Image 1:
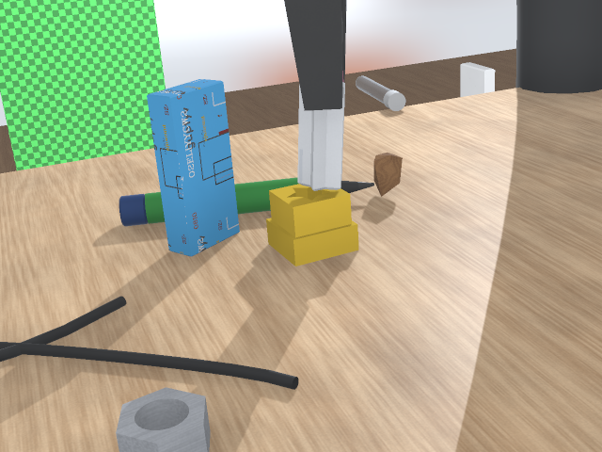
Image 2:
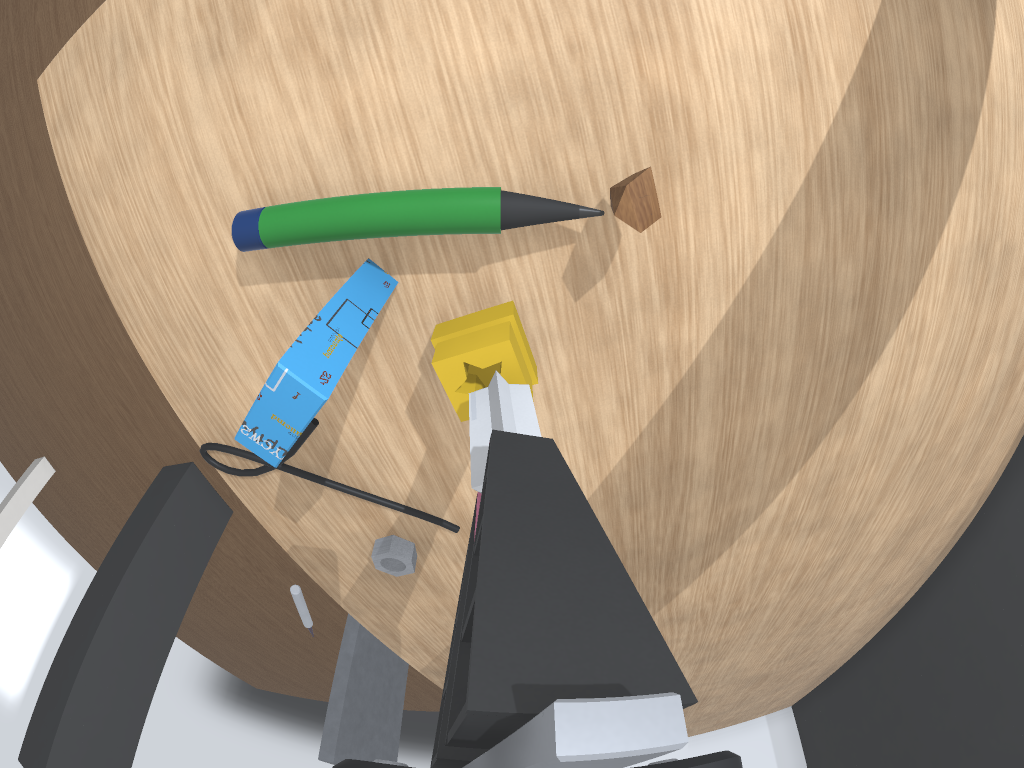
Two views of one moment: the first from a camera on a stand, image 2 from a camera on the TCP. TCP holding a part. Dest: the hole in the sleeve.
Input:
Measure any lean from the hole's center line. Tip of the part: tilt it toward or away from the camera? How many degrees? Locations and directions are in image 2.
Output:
Toward, 2°

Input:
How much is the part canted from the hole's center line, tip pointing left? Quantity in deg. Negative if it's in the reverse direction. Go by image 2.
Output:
5

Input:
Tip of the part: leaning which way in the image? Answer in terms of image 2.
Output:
Left

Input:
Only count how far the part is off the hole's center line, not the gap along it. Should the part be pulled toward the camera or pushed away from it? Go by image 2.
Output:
pulled

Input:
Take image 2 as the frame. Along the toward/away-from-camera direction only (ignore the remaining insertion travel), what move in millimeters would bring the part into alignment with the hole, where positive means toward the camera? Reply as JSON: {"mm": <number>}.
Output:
{"mm": 2.2}
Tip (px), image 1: (321, 186)
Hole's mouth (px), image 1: (308, 192)
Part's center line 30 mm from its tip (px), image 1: (323, 121)
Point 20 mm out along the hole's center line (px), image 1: (305, 150)
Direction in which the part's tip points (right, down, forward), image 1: [-0.01, 0.94, 0.34]
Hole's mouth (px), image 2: (483, 383)
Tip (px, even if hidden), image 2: (499, 395)
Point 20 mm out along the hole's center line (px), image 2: (480, 419)
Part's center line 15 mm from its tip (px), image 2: (503, 421)
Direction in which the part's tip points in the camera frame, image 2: [-0.09, -0.53, 0.84]
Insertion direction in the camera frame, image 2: [0.00, -0.56, 0.83]
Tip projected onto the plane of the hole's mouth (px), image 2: (500, 390)
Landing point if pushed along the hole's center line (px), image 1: (322, 192)

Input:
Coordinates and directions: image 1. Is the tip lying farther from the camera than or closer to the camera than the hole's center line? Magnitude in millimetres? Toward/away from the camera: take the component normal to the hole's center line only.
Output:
Closer, 2.1 mm

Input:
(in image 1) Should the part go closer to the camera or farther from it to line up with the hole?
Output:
Farther

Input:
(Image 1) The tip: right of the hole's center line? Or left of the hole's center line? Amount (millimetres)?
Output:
Right, 6.1 mm
